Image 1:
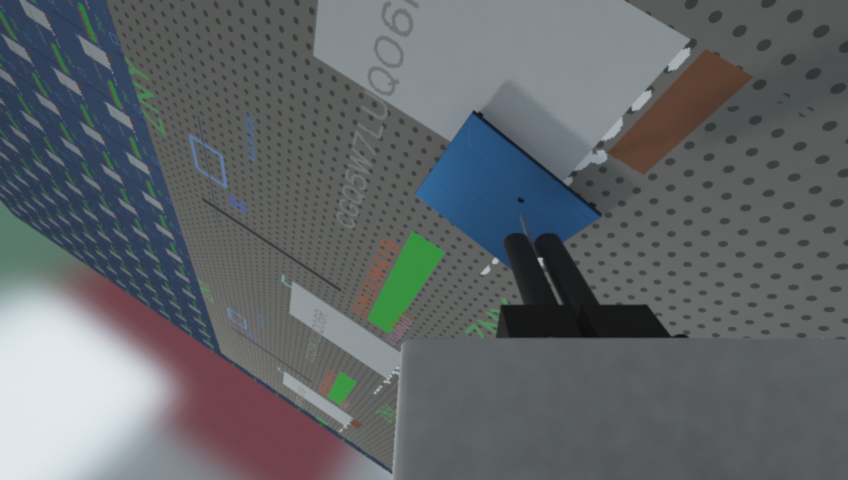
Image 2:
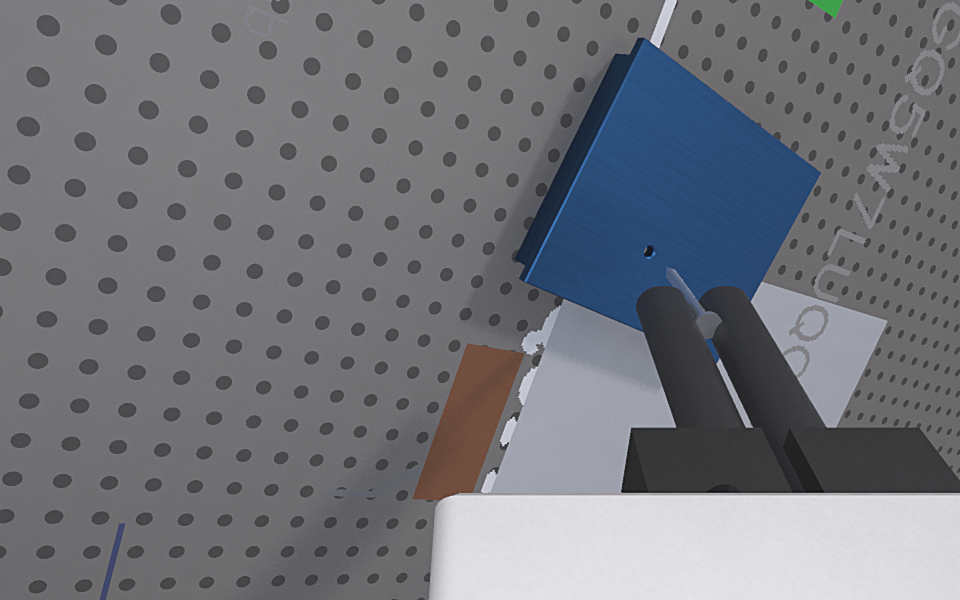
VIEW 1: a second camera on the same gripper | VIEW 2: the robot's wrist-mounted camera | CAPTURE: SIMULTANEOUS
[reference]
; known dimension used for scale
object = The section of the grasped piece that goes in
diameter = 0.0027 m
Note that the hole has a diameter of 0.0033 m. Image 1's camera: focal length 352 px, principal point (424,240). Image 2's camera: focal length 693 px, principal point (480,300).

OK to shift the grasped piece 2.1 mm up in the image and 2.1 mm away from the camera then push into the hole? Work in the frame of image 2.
Not yet. Tilt the grasped piece's back end 12.1° up in the image and 22.9° away from the camera, pivoting on its leading end. Then make that move, and slide it straight in.
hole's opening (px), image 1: (520,200)
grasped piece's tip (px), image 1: (521,211)
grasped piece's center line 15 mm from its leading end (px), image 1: (527,231)
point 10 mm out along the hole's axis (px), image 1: (515,211)
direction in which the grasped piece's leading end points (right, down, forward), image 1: [0.00, -0.67, 0.74]
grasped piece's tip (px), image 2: (667,268)
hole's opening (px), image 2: (649,251)
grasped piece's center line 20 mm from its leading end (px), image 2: (688,298)
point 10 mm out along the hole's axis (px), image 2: (674,262)
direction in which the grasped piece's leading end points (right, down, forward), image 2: [0.00, -0.39, 0.92]
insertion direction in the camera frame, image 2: [-0.43, -0.34, 0.83]
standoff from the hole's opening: 10.7 mm
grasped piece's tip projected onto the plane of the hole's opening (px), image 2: (641,256)
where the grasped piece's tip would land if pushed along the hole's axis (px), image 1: (526,200)
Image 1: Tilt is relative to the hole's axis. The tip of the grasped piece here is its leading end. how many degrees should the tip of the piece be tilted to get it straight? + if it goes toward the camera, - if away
+5.4°
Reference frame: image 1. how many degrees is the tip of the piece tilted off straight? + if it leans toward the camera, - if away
-5.4°
